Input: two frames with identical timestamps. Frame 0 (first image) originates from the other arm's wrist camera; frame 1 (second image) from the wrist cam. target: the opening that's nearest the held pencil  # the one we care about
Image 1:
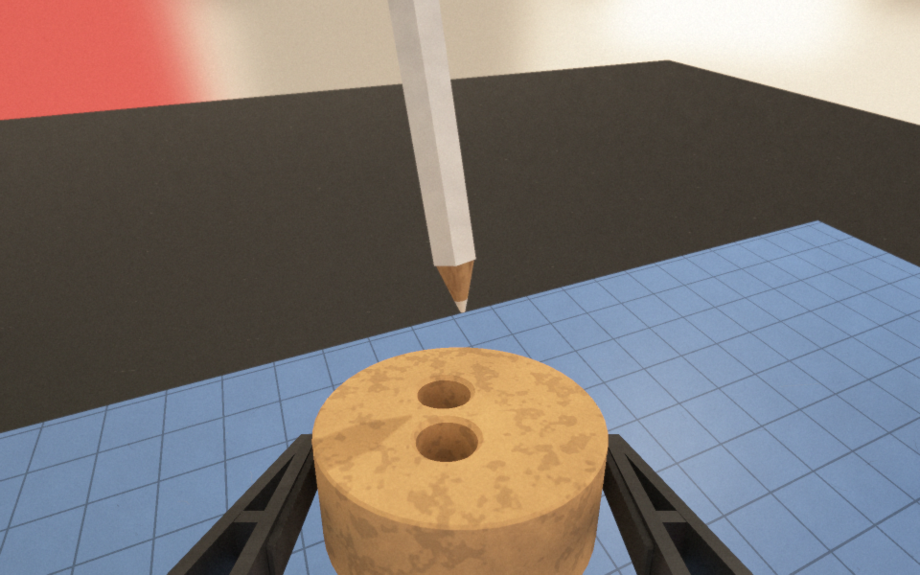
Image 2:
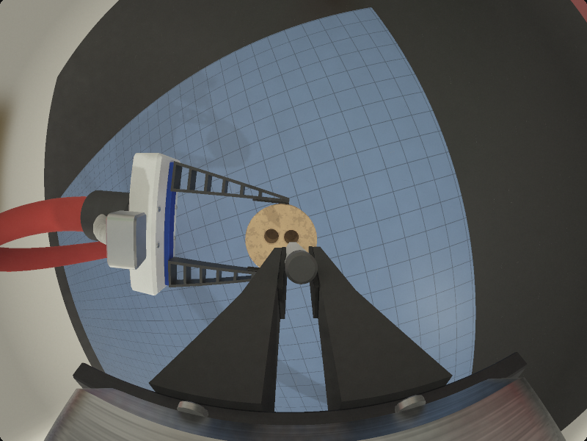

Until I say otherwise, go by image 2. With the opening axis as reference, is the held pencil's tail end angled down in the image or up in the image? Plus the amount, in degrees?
9° up
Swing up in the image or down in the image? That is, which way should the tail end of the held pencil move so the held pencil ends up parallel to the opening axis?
down
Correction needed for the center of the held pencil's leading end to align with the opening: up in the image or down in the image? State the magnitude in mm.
4.6 mm up
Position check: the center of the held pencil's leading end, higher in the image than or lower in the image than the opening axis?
lower
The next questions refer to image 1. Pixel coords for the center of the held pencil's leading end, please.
[462, 311]
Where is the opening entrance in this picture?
[444, 390]
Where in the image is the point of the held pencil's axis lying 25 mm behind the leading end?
[445, 205]
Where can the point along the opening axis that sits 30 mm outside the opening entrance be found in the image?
[442, 275]
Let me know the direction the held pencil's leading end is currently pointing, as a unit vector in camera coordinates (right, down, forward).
[0.15, 0.92, 0.35]
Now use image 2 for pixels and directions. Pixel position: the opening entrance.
[291, 237]
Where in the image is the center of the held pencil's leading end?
[292, 247]
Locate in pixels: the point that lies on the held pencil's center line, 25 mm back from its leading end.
[293, 249]
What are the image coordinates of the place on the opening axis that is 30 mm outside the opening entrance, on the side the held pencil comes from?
[292, 243]
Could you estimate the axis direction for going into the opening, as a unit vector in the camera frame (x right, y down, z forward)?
[-0.03, -0.09, 1.00]
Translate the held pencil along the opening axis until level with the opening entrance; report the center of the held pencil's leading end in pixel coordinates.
[291, 242]
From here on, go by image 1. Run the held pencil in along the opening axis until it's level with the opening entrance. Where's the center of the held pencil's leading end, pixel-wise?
[462, 389]
